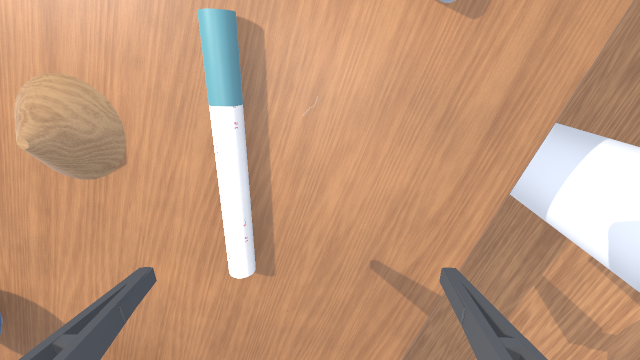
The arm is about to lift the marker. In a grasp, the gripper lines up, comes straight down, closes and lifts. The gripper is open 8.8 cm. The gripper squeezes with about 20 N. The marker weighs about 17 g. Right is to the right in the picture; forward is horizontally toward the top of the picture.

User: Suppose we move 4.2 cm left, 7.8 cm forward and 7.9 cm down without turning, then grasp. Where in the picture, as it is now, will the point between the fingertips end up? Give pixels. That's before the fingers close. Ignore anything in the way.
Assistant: [215, 17]

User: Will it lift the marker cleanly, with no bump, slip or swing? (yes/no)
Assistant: yes

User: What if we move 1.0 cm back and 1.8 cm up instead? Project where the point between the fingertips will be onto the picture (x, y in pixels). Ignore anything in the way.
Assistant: [290, 349]

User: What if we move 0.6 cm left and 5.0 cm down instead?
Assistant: [294, 201]
